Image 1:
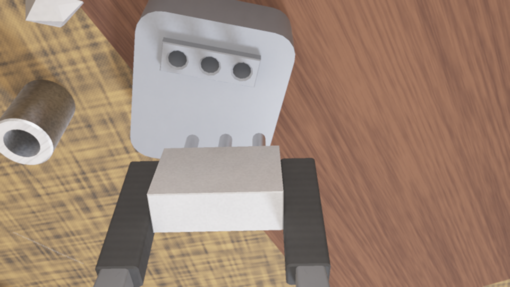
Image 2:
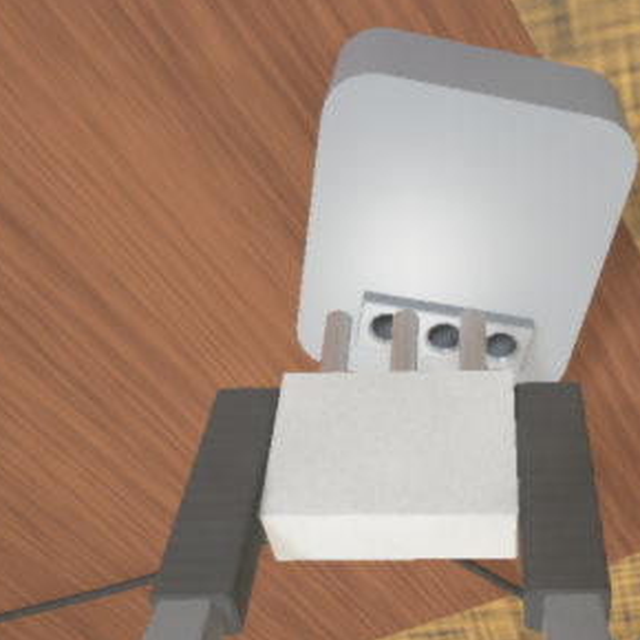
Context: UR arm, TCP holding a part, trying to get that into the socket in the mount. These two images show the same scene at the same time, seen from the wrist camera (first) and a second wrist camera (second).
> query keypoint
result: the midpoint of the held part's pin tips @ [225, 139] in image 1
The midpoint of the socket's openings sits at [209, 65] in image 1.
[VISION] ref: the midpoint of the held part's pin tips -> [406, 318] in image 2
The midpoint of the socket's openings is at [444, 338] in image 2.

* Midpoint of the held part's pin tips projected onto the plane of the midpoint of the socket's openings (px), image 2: [411, 259]
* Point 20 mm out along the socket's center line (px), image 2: [442, 402]
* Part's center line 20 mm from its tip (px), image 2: [400, 407]
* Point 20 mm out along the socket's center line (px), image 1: [205, 95]

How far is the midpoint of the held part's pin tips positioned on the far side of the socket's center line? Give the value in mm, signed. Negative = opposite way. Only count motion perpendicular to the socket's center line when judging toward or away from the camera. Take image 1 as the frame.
18.3

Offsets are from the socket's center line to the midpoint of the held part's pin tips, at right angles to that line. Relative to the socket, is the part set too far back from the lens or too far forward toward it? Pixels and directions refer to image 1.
Too far back from the lens, 18.3 mm.

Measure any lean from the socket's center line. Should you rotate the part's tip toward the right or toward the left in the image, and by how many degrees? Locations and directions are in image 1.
Toward the left, 2°

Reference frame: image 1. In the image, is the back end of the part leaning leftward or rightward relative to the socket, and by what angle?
Leftward, 2°

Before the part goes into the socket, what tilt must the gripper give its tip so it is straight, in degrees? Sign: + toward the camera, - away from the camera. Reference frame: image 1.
+11°

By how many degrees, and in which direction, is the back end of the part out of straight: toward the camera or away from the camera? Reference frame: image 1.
11°, toward the camera
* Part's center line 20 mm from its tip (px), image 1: [222, 167]
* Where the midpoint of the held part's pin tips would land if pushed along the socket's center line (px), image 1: [228, 109]

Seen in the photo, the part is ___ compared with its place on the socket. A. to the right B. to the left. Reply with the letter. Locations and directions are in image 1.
A

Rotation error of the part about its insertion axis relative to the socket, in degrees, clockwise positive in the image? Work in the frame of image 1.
-13

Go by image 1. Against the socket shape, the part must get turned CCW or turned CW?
CW

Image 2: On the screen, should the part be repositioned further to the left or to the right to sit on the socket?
It should be repositioned further to the right.

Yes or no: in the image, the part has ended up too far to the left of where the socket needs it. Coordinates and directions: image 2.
Yes
